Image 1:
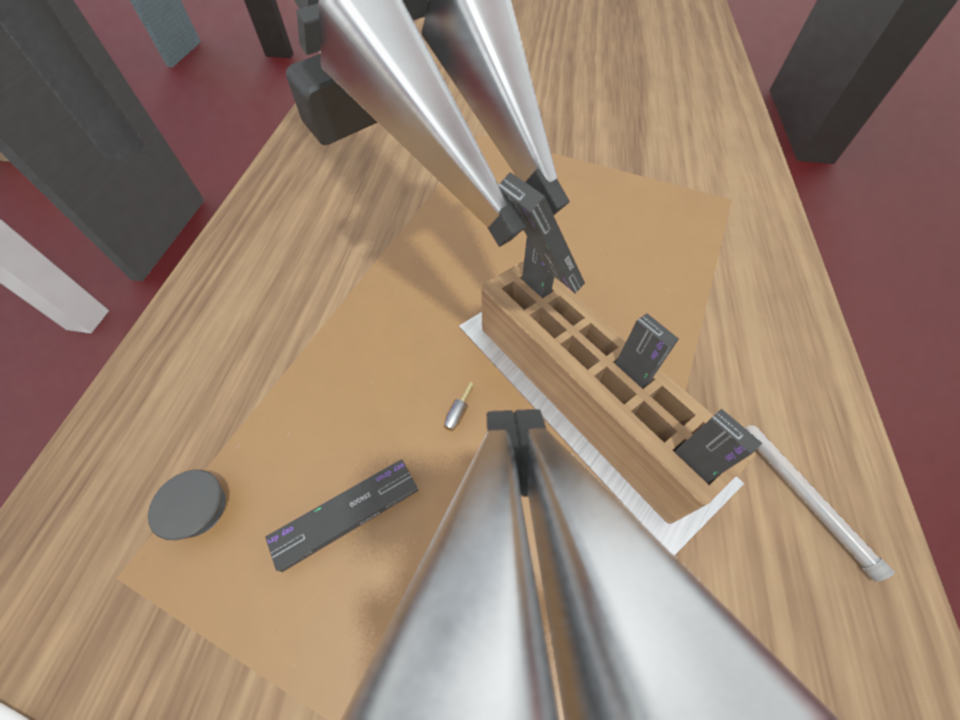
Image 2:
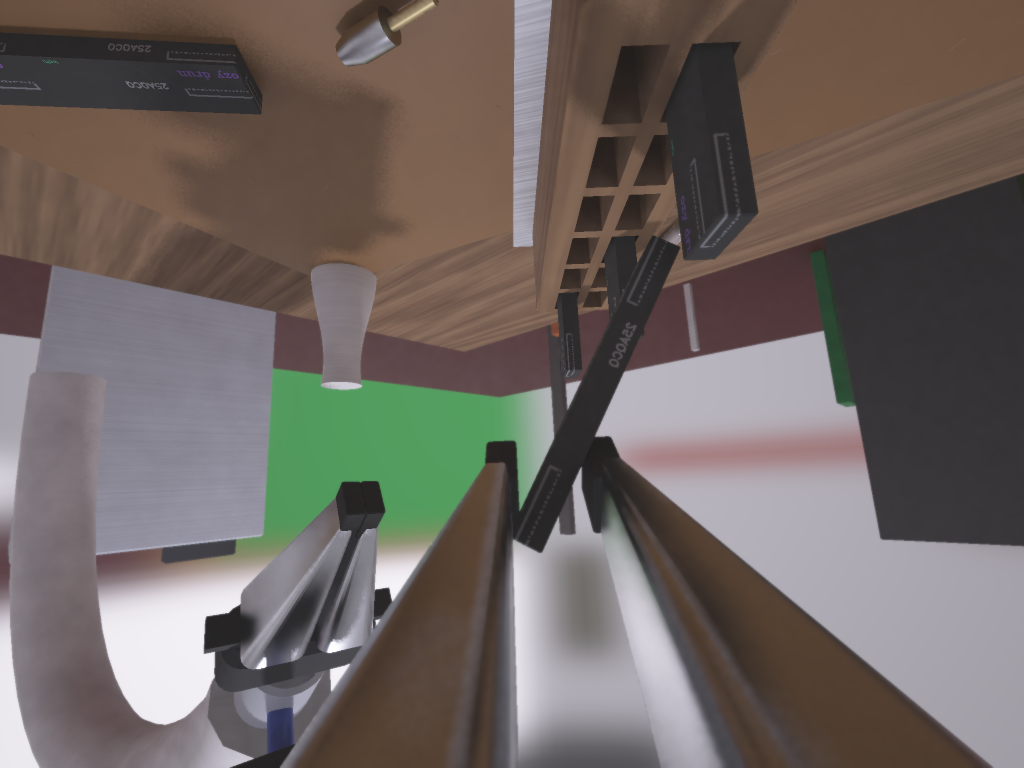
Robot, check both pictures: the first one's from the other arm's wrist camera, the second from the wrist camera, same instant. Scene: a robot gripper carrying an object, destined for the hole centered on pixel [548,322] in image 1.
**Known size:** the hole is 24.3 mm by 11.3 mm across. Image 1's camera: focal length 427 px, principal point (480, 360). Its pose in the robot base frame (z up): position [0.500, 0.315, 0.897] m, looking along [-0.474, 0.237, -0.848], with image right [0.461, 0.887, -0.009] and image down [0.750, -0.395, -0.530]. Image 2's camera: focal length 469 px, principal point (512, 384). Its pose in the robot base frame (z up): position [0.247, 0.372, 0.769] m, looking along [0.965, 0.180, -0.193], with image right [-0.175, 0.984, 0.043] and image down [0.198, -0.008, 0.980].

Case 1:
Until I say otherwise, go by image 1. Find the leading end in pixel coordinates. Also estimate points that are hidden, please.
(567, 278)
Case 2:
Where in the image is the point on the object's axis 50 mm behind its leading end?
(545, 237)
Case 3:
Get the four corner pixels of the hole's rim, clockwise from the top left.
(529, 314), (542, 306), (567, 330), (554, 338)
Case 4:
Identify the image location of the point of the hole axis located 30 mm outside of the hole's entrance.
(554, 291)
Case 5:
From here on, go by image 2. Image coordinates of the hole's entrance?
(609, 164)
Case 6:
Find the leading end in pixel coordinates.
(655, 258)
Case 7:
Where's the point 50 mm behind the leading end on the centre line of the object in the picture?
(586, 406)
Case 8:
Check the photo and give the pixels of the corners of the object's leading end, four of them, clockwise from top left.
(654, 235), (679, 246), (657, 278), (635, 269)
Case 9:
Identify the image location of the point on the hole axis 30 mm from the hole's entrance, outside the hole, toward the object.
(617, 252)
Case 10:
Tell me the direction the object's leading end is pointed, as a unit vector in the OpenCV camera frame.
[0.44, -0.88, 0.19]
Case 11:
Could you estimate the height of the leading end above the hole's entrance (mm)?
33 mm
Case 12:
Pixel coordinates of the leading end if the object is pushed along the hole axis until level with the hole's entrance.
(644, 160)
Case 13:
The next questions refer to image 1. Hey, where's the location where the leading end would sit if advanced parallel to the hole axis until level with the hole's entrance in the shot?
(559, 313)
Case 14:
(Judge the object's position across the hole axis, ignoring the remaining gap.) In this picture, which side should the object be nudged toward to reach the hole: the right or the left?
It should be nudged toward the left.
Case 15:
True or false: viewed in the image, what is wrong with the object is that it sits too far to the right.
True
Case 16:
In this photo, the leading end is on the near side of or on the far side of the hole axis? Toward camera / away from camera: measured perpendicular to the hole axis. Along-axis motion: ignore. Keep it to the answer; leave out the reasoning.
far side
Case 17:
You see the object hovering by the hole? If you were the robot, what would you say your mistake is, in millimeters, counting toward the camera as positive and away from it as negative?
-9 mm
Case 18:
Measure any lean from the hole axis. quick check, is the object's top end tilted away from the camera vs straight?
no
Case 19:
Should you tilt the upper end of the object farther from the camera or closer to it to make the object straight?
farther
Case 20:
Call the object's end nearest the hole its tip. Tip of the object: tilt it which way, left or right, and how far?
17.8° to the left
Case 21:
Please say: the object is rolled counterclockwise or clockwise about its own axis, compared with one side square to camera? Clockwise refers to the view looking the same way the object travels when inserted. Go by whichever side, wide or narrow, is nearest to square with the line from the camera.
counterclockwise
